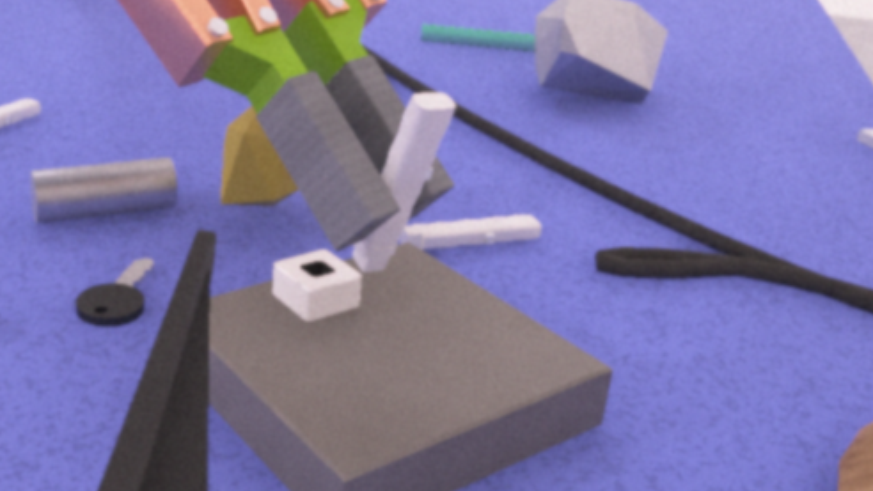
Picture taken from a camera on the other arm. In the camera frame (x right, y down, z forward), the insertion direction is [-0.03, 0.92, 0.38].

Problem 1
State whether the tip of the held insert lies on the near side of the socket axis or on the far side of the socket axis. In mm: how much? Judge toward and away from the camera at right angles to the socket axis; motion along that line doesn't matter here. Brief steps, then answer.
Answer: Tip at [368, 262], socket at [317, 268]
Gap along the axis ≈ 11.5 mm
Pushed straight in, it lands at [364, 302]
Its miss has a component of 29.7 px to the near side
Scale that way ≈ 1.89 px/mm
Offset = 29.7 / 1.89 = 15.7 mm
Answer: 15.7 mm to the near side
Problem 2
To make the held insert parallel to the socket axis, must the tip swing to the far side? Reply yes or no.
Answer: No
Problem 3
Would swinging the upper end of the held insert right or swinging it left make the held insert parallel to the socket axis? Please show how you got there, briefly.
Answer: Tip at [368, 262]
30 mm back along its center line: [406, 168]
If it were straight, that would be at [378, 149]
The difference has a component of 28.4 px right
At about 4.34 px/mm, that's 28.4 / 4.34 = 6.5 mm
Its upper end leans asin(6.5 / 30) = 13° that way, so its tip points left
Answer: Left
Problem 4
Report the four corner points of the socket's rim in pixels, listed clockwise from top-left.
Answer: [297, 265], [320, 259], [337, 271], [314, 278]
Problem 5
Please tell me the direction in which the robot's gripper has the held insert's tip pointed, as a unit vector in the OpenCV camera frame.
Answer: [-0.22, 0.77, 0.60]
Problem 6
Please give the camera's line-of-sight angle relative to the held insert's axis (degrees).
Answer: 50
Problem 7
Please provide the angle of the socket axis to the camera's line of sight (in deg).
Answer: 62
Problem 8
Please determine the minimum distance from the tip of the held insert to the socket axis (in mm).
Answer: 20.3
